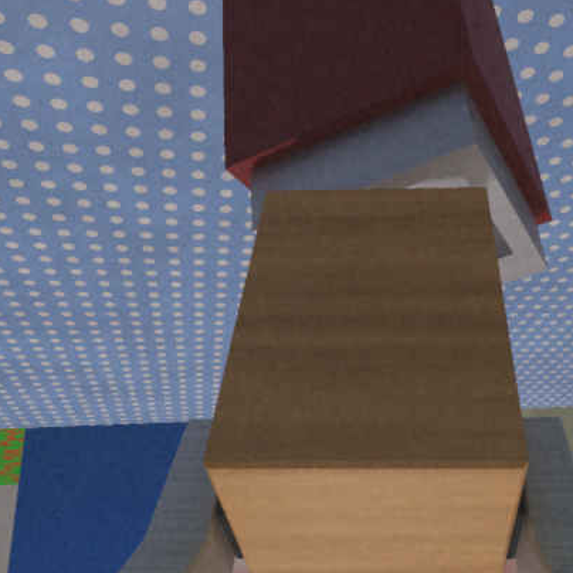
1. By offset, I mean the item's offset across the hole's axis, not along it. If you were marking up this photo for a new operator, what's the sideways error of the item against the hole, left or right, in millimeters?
Left, 7.2 mm

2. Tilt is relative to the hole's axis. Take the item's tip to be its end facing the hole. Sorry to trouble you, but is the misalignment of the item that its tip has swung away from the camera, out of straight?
Yes

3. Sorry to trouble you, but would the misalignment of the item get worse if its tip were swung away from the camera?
Yes

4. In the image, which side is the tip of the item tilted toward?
Right

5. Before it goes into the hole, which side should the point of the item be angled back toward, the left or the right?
It should be angled back toward the left.

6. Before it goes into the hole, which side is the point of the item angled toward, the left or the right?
It's angled toward the right.

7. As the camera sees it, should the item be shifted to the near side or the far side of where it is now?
the far side

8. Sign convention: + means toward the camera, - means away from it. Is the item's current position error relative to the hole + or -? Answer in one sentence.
The error is +.

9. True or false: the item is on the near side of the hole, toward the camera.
True

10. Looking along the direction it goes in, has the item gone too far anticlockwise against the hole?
No

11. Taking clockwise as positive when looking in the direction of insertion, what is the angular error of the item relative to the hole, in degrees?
25°
